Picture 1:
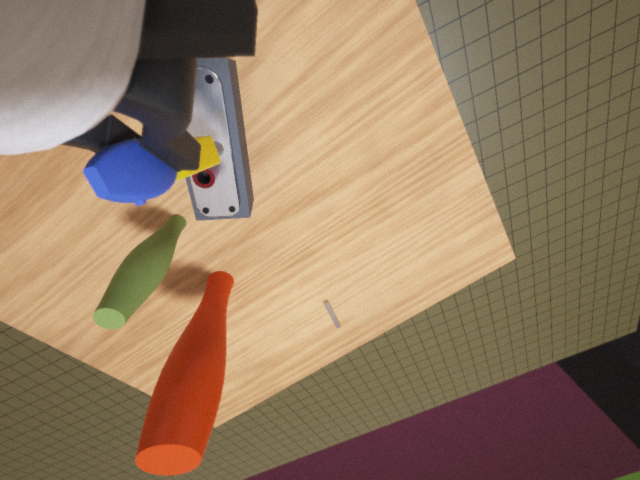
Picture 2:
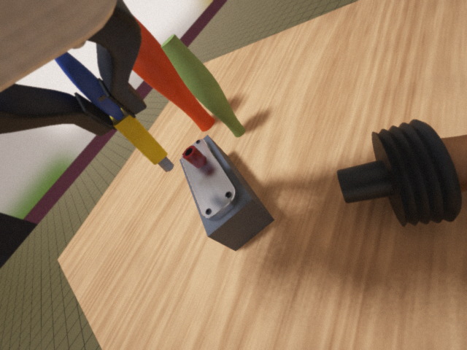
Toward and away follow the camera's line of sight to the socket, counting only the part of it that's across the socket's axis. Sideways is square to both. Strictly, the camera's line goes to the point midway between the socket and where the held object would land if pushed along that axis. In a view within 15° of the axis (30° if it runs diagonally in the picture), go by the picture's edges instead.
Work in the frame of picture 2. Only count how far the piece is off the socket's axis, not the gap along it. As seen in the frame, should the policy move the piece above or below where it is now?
Above

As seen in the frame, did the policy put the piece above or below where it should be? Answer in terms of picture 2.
Below

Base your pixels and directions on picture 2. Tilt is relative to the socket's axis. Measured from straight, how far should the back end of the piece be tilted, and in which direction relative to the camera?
8.9°, away from the camera

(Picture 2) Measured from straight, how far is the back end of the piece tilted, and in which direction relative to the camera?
8.9°, toward the camera

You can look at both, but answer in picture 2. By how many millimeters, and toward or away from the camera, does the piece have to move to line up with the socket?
14.7 mm away from the camera.

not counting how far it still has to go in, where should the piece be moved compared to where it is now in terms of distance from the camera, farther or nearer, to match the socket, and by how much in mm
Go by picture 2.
farther, 14.7 mm

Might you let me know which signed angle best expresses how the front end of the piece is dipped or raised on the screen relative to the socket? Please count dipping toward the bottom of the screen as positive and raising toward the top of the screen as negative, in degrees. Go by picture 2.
+8.5°
